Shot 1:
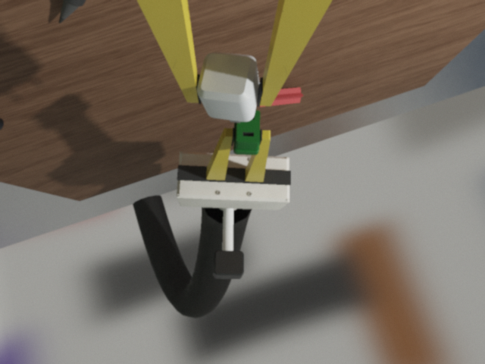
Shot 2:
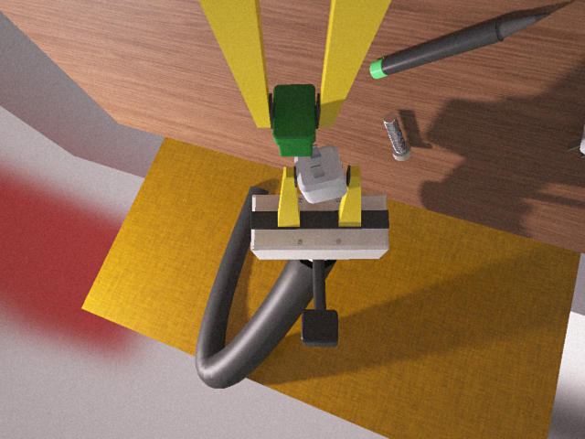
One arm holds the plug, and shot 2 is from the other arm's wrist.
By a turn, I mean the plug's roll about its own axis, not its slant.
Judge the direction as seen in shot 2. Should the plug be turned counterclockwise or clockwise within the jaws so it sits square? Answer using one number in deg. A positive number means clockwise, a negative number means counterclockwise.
10

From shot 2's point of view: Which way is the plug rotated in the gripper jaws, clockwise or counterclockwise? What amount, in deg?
Counterclockwise, 10°

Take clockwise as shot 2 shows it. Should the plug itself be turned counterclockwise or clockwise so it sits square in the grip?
Clockwise

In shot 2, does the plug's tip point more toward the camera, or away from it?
Toward
